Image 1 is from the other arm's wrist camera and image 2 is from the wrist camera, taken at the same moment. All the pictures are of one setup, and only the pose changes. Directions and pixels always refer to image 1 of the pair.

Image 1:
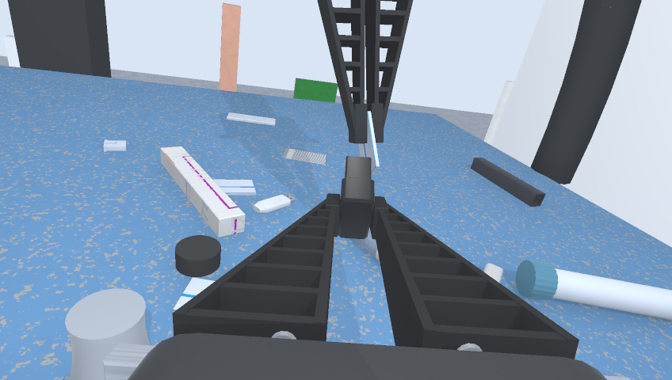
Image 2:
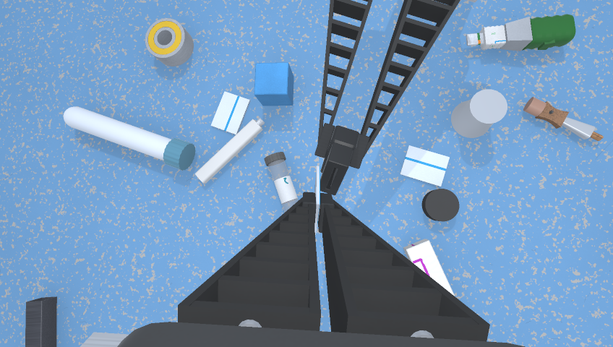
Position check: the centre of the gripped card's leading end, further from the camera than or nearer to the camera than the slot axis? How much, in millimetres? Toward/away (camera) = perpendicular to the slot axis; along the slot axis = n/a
2 mm further
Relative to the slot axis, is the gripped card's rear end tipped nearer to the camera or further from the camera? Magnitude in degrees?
19 deg nearer
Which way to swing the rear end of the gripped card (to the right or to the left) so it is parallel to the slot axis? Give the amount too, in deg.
9 deg right

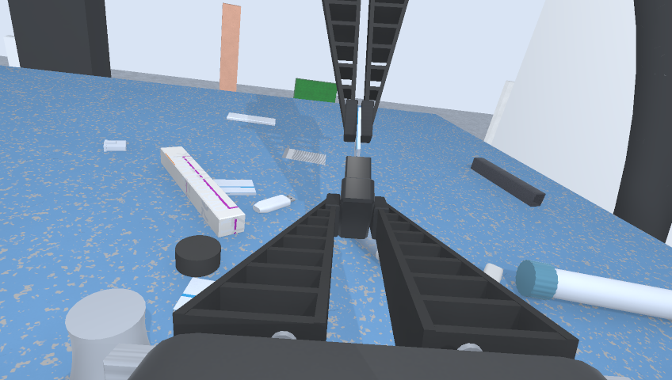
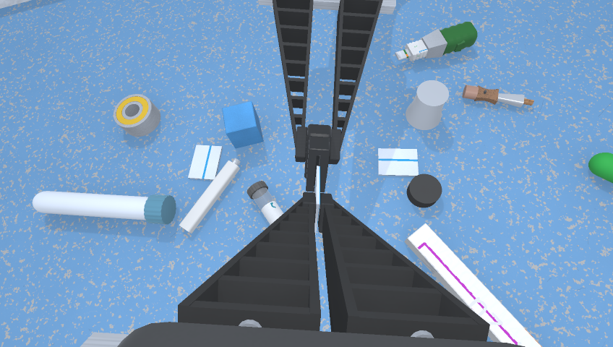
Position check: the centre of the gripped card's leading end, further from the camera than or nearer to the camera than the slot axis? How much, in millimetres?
0 mm
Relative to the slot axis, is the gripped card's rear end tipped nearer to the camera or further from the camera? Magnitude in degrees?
0 deg
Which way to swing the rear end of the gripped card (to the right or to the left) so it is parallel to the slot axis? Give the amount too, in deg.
0 deg

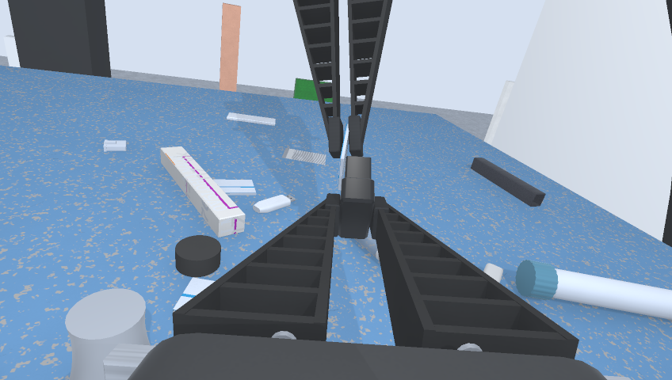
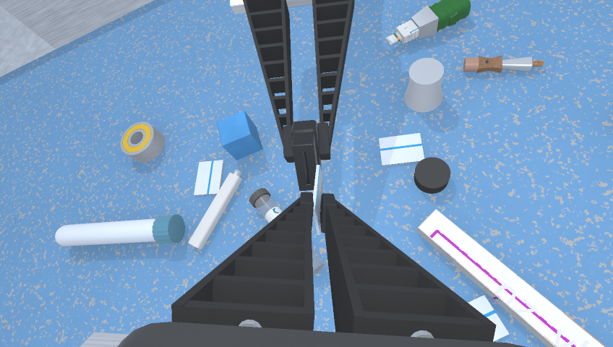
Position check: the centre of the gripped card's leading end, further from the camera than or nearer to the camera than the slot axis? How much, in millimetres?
4 mm further
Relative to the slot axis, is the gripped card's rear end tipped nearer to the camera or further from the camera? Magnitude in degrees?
10 deg further
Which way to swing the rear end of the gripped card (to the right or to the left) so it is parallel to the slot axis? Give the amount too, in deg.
4 deg left
